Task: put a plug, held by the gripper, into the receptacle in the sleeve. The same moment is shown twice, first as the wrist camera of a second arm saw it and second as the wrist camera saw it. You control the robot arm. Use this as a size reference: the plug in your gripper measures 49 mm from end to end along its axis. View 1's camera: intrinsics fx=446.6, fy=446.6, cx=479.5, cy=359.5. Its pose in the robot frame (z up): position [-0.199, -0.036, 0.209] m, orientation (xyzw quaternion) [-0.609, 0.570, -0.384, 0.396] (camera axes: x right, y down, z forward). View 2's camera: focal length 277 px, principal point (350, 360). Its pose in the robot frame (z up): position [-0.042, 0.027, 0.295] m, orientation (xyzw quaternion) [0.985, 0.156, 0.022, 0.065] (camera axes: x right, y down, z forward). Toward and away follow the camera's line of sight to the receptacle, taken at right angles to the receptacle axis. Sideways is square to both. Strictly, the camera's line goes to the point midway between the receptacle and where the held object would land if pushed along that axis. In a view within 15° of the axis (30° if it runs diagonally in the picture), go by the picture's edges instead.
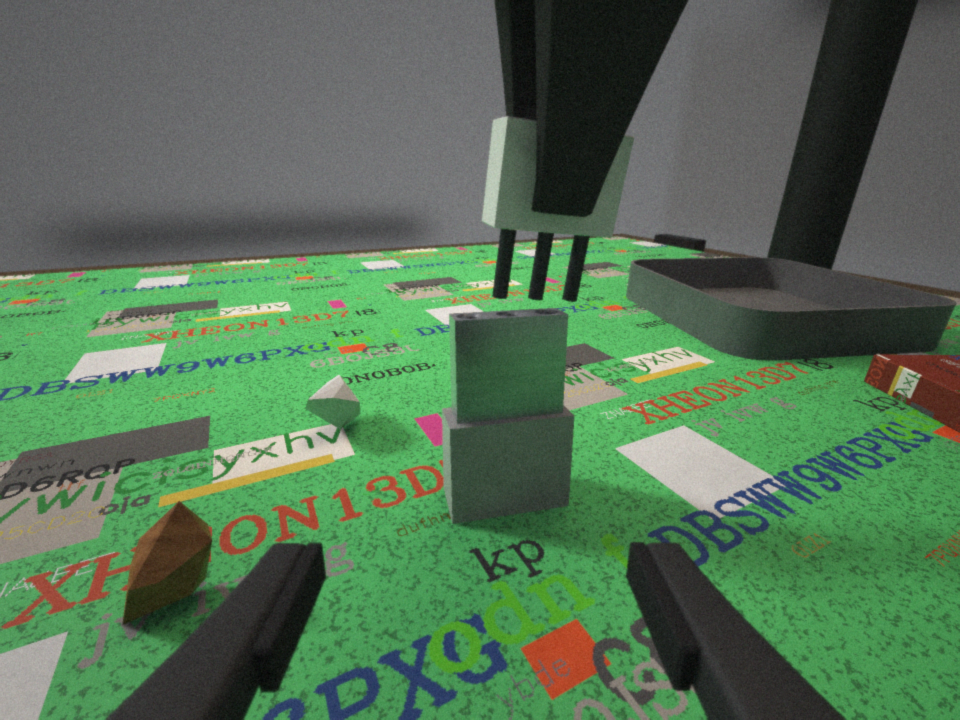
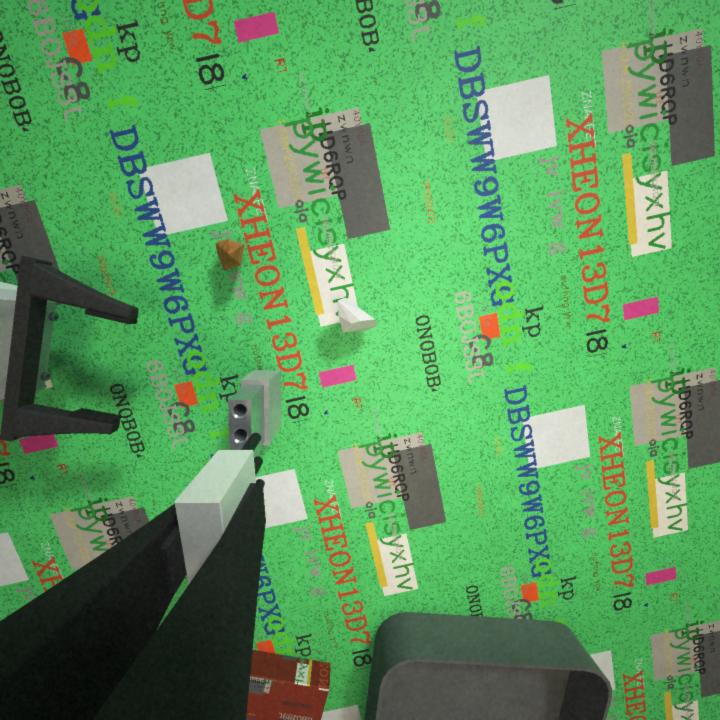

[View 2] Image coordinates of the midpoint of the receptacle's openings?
(240, 435)
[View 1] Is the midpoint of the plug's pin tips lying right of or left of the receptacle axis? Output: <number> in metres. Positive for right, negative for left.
0.008
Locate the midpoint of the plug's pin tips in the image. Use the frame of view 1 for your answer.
(535, 298)
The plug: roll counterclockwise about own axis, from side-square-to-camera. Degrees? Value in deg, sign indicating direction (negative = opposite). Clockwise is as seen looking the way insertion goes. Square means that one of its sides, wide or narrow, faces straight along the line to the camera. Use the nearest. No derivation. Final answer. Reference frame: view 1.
24
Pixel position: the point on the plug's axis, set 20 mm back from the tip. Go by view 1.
(546, 234)
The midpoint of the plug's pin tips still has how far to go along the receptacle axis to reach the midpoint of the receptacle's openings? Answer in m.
0.003 m
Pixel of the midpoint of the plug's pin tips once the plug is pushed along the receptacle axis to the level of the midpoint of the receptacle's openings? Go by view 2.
(259, 458)
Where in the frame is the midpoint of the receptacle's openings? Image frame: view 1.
(508, 313)
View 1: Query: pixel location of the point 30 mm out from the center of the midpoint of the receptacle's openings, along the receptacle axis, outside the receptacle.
(509, 207)
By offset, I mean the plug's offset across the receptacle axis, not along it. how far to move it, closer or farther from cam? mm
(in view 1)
closer, 12 mm
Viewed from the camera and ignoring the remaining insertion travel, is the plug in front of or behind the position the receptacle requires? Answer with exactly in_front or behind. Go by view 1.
behind
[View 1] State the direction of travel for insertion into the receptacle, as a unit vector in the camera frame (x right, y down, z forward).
[0.01, 0.95, 0.31]
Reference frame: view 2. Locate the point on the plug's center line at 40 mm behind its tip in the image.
(218, 531)
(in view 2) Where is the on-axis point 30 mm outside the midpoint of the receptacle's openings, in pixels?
(217, 468)
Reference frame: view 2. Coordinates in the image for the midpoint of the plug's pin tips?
(258, 460)
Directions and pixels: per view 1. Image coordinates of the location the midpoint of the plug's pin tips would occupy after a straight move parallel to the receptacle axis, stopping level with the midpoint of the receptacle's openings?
(535, 306)
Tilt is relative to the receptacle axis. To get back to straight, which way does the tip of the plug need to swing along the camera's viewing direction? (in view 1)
Toward the camera
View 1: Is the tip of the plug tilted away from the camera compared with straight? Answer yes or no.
yes
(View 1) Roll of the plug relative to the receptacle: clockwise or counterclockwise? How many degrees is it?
Counterclockwise, 2°
